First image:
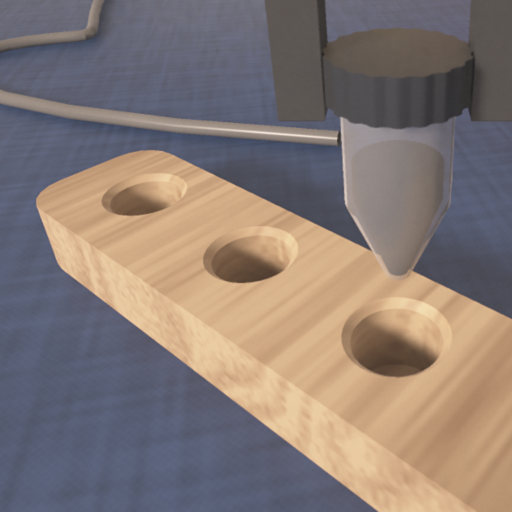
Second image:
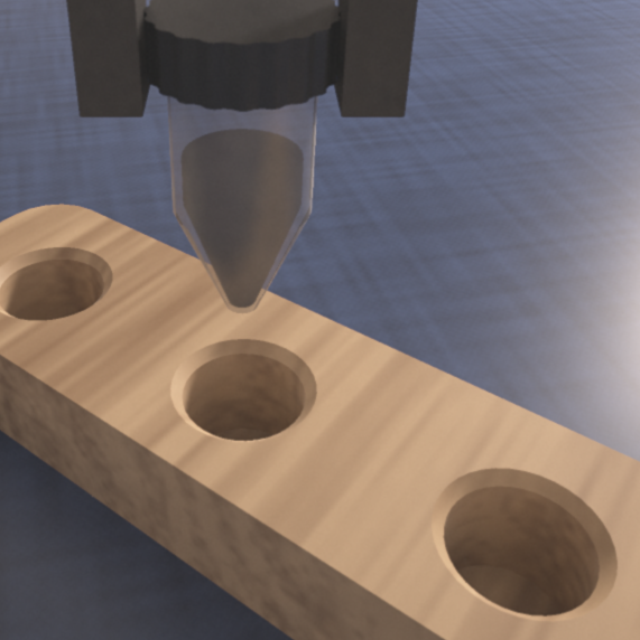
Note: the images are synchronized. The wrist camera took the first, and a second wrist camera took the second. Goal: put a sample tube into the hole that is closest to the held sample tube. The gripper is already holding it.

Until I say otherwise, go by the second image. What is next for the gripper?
It's lined up and straight, so slide it straight in.
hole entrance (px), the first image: (396, 334)
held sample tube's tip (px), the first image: (398, 272)
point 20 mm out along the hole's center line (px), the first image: (396, 260)
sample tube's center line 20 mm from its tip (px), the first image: (397, 186)
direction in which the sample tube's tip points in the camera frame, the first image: [0.00, 0.85, 0.53]
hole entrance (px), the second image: (243, 386)
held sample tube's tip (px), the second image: (242, 303)
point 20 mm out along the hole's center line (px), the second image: (243, 287)
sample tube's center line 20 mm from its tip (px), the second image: (242, 189)
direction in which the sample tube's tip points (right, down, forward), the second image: [0.00, 0.85, 0.53]
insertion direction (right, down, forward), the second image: [0.00, 0.85, 0.53]
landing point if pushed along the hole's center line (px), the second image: (242, 386)
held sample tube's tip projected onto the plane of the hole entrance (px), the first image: (398, 334)
